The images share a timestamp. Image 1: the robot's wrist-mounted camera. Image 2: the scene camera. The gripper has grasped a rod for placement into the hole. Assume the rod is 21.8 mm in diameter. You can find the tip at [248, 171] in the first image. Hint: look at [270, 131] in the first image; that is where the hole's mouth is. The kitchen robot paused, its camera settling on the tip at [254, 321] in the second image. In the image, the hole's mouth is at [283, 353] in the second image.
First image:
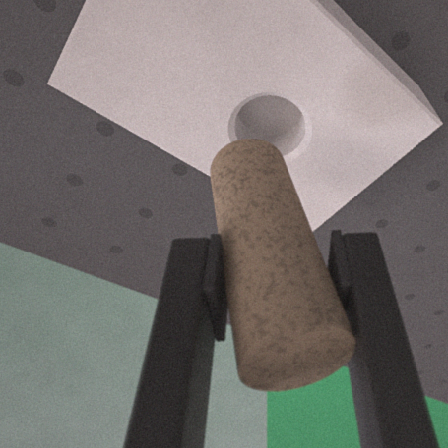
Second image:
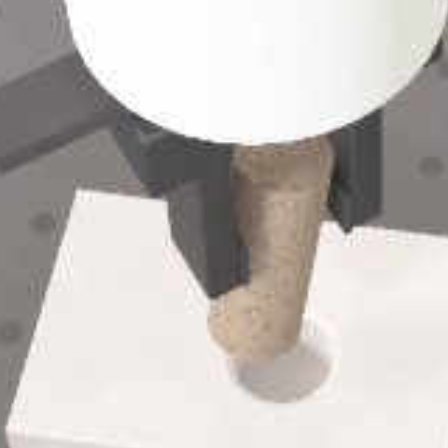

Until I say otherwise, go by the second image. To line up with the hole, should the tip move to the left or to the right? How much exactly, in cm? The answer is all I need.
0.60 cm right
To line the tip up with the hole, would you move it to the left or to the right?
right
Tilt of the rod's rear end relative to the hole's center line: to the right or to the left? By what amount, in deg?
9° right
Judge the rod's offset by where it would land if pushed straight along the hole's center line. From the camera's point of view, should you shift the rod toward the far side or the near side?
The far side
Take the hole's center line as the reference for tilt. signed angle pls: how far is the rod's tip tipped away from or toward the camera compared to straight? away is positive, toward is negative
-6°
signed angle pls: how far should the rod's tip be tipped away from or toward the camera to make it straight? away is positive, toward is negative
+6°
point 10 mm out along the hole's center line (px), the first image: [270, 148]
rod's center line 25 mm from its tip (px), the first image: [263, 229]
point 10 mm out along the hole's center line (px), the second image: [281, 333]
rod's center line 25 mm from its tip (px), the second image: [266, 255]
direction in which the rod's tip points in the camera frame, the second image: [-0.17, 0.73, 0.66]
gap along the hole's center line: 2.14 cm
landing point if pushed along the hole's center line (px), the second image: [259, 367]
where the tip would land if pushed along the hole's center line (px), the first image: [250, 132]
